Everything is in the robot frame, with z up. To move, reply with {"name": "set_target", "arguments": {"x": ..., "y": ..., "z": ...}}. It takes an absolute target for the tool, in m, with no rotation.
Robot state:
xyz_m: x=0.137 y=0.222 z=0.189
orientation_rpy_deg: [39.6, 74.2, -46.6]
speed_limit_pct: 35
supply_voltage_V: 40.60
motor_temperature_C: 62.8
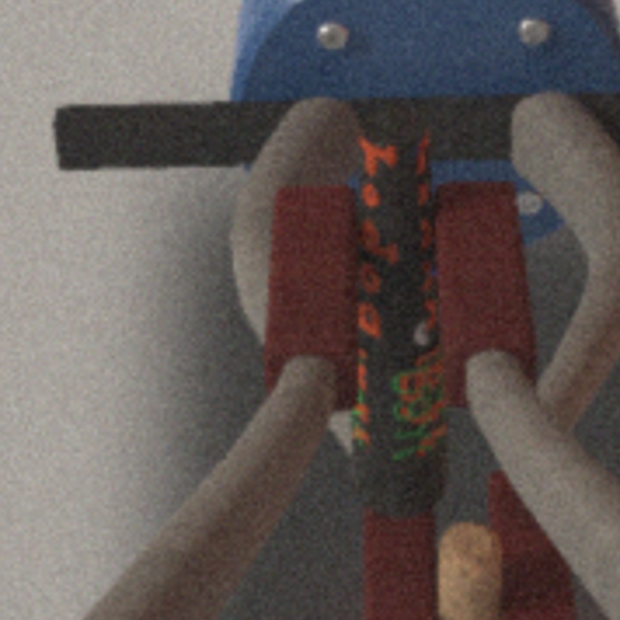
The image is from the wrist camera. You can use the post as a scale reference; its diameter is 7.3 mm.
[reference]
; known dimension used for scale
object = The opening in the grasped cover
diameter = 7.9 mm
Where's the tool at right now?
x=0.137 y=0.222 z=0.189

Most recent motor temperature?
62.8 C
